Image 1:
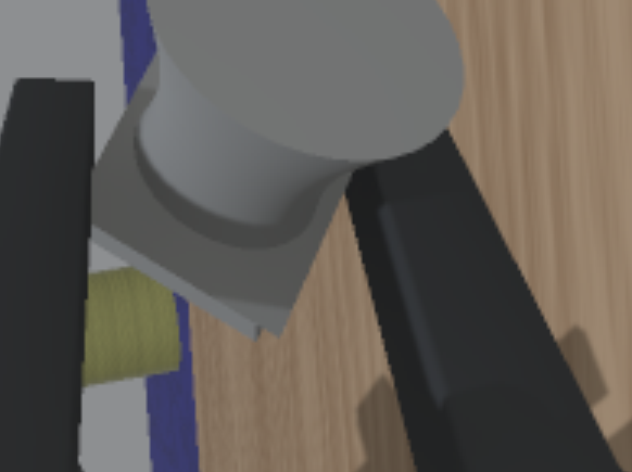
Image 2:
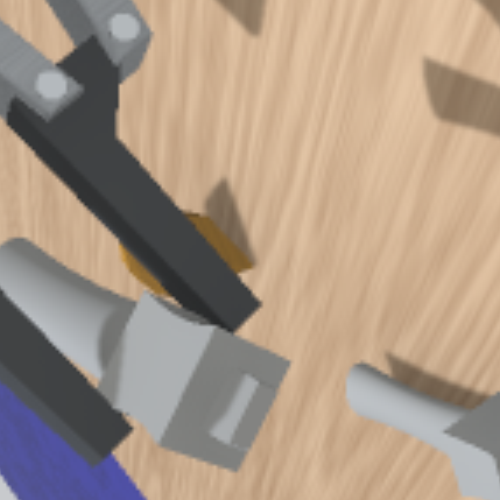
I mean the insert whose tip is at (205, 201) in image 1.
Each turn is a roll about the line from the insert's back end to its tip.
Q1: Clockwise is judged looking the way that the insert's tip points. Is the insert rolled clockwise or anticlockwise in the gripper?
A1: clockwise
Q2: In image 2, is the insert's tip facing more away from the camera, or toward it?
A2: toward
